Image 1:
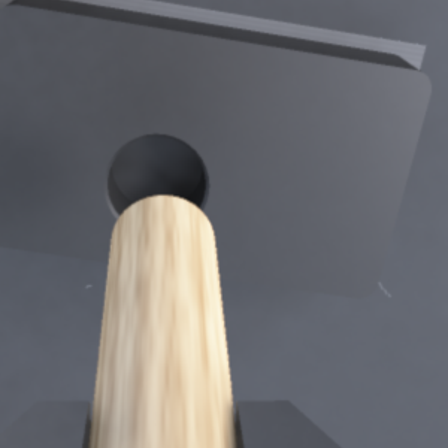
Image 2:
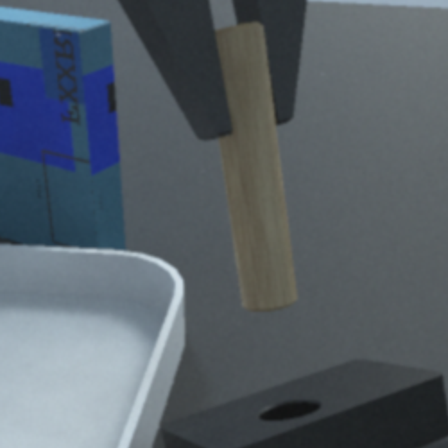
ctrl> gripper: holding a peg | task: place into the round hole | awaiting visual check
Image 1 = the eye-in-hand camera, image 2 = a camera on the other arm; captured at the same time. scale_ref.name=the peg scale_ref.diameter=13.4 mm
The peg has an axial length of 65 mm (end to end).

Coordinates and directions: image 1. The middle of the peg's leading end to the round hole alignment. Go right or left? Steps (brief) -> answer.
Leading end at [162, 241], round hole at [156, 186]
Gap along the axis ≈ 26.7 mm
Pushed straight in, it lands at [162, 184]
Its miss has a component of 6.0 px right
Scale that way ≈ 6.39 px/mm
Offset = 6.0 / 6.39 = 0.9 mm
So: left

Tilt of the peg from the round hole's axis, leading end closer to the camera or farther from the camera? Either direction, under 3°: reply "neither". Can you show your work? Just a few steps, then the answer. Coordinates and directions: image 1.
If it were straight, the peg would be seen about 19° from end-on
It's seen about 25° from end-on
Its tail end leans 25 - 19 = 6° farther from the camera, so its leading end points closer to the camera
So: closer

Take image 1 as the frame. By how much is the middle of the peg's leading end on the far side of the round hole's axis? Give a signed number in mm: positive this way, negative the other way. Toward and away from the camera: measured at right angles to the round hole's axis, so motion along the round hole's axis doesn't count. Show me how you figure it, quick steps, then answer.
Image 1: leading end at [162, 241], round hole at [156, 186]
Image 2: leading end at [270, 305], round hole at [288, 409]
Let g be the gap along the axis, d the offset away from image 1's camera, and s the offset to the right in image 1
s ≈ 0.9 mm
In image 1 it looks 7.0 mm out along the axis: 0.28 g + 0.96 d - 0.01 s = 7.0
In image 2 it looks 25.9 mm out along the axis: 0.96 g - 0.23 d + 0.17 s = 25.9
Solving: g = 26.7 mm, d = -0.5 mm
So: -0.5

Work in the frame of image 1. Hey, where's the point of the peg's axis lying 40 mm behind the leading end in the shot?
[163, 420]

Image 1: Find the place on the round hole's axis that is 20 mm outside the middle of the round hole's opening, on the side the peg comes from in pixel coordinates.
[156, 227]

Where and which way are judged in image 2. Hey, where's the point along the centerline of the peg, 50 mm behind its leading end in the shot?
[241, 95]

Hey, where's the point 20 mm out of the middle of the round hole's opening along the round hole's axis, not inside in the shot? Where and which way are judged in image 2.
[273, 333]

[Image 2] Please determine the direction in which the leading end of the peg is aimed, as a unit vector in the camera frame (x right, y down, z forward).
[0.17, 0.95, 0.28]

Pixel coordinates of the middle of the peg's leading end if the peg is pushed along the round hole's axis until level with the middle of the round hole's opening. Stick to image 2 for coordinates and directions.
[290, 408]

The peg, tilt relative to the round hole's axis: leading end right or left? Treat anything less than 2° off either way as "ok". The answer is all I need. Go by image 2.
left

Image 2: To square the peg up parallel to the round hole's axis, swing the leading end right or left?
right
